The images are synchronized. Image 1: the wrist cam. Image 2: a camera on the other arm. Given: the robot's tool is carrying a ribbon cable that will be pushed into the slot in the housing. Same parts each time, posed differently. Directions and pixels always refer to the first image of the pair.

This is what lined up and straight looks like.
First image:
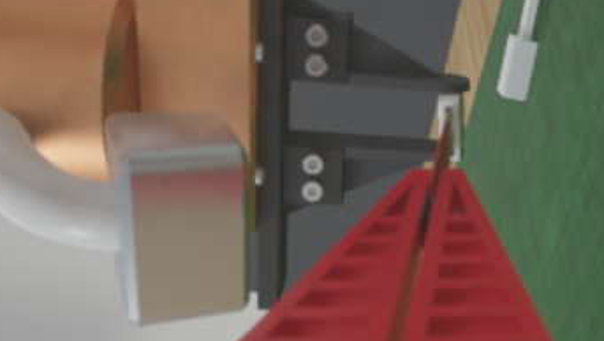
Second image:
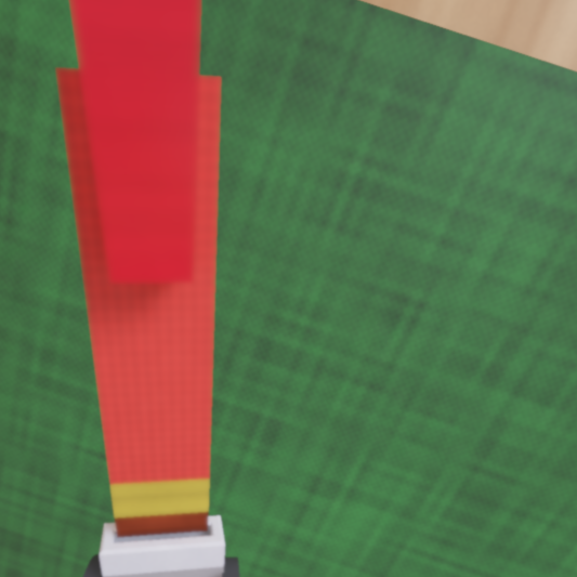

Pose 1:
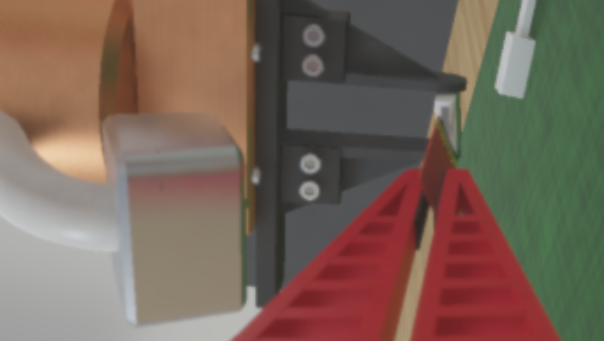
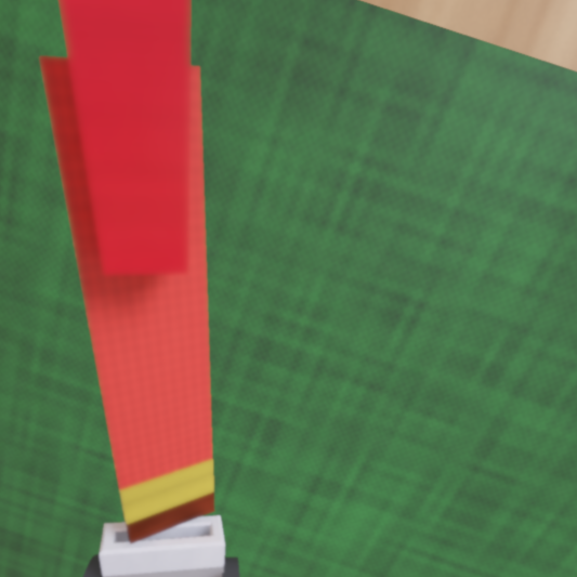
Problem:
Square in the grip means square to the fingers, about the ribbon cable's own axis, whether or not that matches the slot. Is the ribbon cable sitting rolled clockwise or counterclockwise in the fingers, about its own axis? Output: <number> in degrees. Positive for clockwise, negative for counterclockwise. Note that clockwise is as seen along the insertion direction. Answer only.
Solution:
-20
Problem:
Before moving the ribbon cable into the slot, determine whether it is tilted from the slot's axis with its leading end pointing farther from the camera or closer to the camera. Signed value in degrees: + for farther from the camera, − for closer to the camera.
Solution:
3
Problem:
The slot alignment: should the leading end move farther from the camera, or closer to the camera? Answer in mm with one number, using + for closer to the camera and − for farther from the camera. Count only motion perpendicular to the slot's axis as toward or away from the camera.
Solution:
1

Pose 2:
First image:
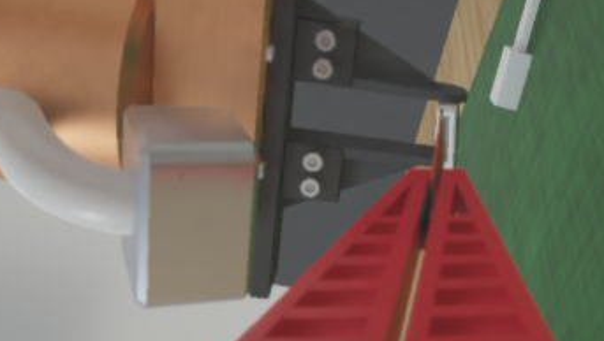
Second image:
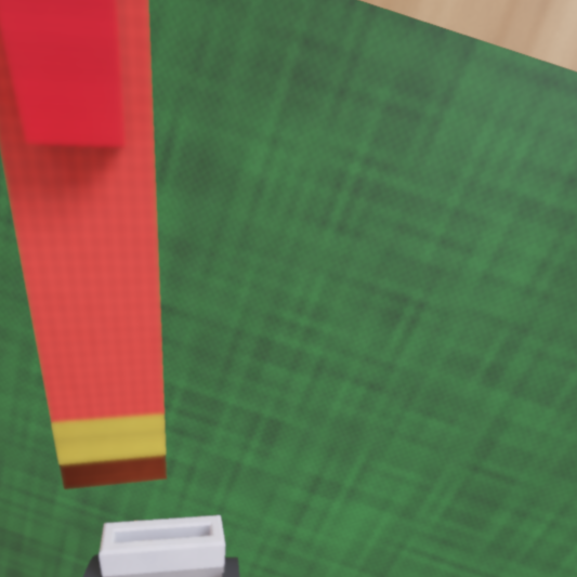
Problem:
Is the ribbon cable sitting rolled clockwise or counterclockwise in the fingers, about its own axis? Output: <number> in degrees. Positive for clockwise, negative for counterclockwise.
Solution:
0
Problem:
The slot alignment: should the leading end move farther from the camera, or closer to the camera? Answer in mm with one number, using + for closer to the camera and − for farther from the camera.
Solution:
-6

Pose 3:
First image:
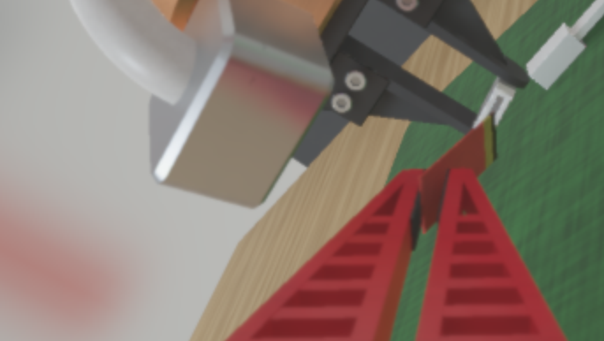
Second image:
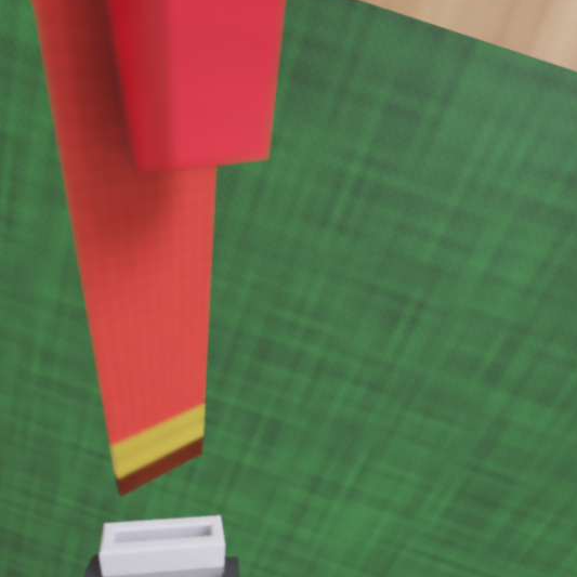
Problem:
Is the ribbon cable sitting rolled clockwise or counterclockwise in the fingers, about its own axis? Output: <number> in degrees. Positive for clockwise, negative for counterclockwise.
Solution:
-1
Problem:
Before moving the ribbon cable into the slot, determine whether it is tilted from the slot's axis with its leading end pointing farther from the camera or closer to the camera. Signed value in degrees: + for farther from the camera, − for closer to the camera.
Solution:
2
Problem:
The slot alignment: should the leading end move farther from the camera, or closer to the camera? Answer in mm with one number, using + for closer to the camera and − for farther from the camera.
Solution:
1

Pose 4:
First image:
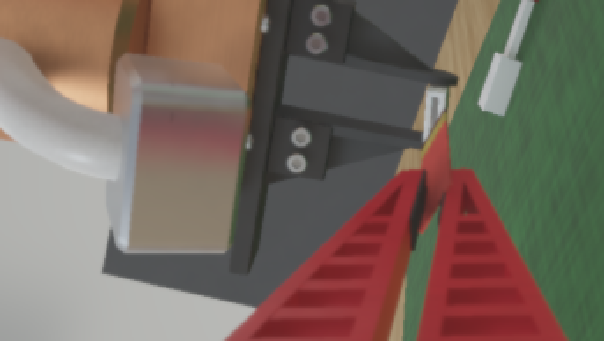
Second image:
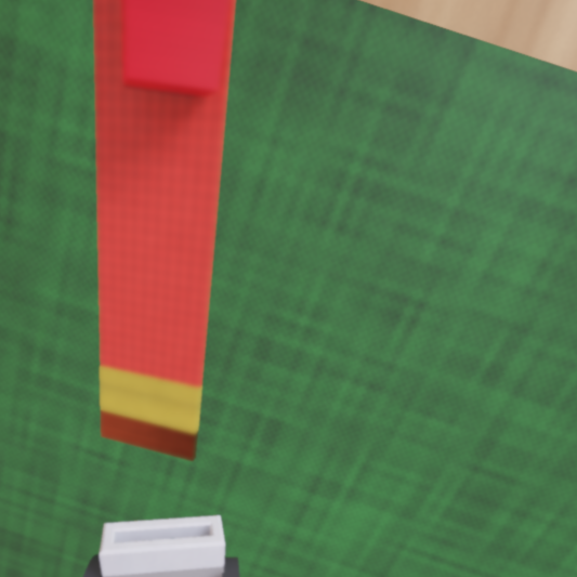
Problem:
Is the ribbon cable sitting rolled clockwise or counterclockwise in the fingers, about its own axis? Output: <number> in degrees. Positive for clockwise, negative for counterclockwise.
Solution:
32
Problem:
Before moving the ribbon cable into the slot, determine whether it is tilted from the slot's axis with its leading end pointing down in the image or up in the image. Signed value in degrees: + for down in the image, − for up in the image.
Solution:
-5
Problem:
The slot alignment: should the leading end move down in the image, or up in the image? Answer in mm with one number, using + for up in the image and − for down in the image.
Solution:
-1
